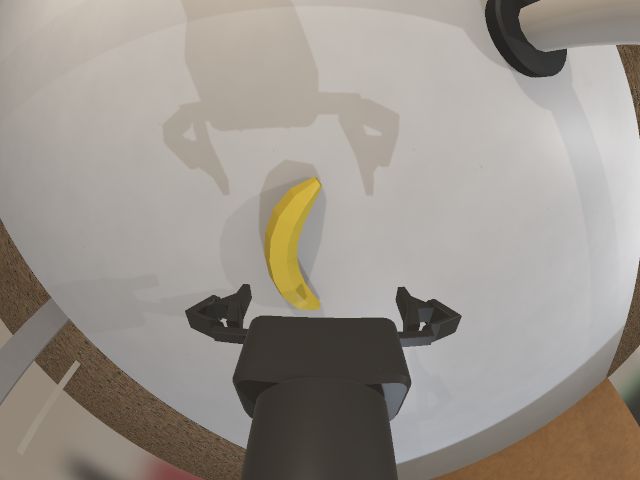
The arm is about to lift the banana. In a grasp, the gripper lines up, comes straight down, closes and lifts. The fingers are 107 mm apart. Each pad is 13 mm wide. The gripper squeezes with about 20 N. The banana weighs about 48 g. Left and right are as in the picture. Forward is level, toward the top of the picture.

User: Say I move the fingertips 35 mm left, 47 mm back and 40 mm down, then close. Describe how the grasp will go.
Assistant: It slips out of the fingers as they lift.
